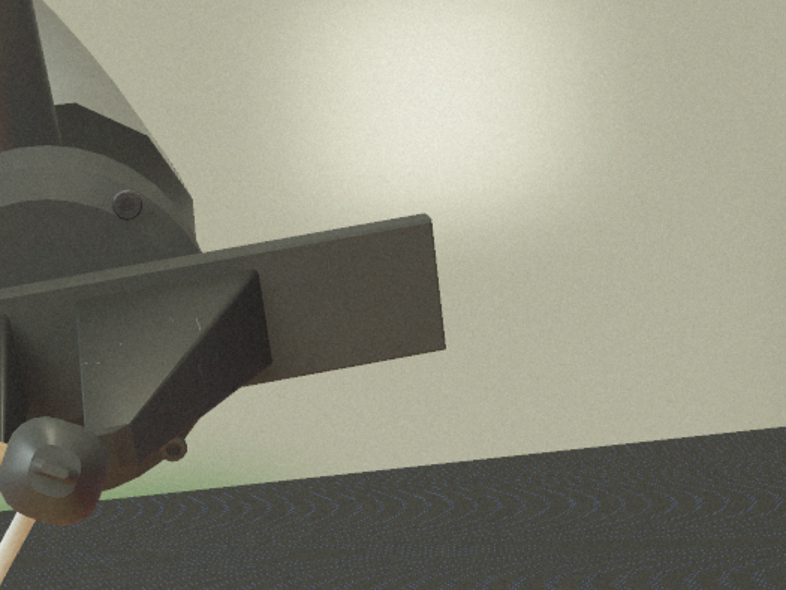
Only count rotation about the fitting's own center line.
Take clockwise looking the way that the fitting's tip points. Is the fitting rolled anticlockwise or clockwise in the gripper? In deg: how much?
Anticlockwise, 29°

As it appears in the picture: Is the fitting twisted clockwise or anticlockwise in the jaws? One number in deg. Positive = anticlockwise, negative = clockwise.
-29

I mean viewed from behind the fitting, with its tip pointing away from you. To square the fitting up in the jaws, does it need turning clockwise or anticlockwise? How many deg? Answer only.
Clockwise, 29°

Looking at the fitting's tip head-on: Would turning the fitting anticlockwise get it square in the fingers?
Yes

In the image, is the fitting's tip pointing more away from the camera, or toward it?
Toward
